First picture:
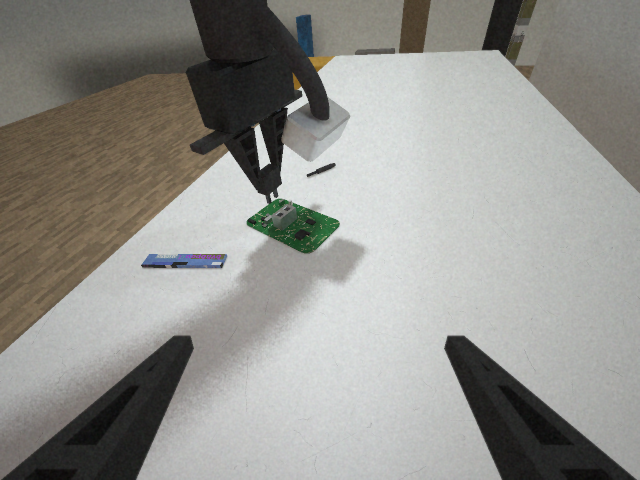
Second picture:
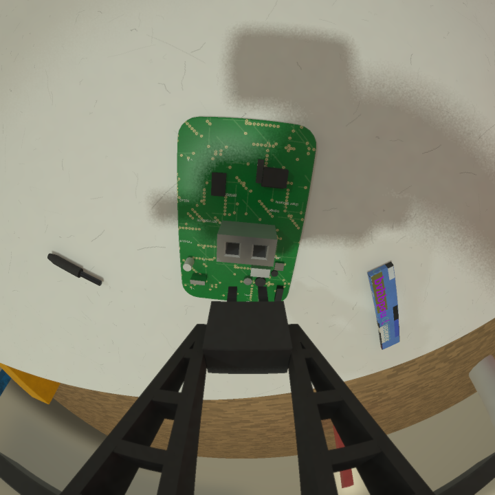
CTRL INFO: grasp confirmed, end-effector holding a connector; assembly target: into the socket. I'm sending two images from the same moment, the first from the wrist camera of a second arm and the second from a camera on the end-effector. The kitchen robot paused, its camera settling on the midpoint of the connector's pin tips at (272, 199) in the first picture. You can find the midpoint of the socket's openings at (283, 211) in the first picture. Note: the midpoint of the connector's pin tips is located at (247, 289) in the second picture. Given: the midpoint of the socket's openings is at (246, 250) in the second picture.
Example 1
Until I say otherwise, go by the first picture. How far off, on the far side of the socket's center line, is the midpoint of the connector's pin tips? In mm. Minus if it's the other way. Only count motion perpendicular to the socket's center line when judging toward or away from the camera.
7.2

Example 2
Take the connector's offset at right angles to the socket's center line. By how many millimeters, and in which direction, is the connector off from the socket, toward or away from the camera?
7.2 mm away from the camera

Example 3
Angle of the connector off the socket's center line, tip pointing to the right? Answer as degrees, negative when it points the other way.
1

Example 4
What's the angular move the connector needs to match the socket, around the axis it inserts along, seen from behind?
5 degrees clockwise

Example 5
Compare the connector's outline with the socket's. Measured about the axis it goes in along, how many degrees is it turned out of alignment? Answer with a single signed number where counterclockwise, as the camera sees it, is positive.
+5 degrees

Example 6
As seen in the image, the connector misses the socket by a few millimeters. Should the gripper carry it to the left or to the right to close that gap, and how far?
To the right, 8.8 mm

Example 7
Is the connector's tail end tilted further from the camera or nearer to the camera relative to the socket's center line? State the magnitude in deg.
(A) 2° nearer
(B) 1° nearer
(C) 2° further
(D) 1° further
A

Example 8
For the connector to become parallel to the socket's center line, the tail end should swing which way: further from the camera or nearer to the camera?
Further
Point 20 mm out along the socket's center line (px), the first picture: (280, 196)
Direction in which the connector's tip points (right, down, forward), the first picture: [0.07, 0.71, 0.70]
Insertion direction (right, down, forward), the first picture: [0.07, 0.74, 0.67]
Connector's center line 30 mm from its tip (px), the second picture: (247, 347)
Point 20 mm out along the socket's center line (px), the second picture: (243, 277)
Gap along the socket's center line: 12.7 mm
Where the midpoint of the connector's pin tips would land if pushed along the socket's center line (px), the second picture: (248, 272)
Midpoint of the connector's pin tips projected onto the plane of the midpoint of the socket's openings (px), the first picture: (275, 209)
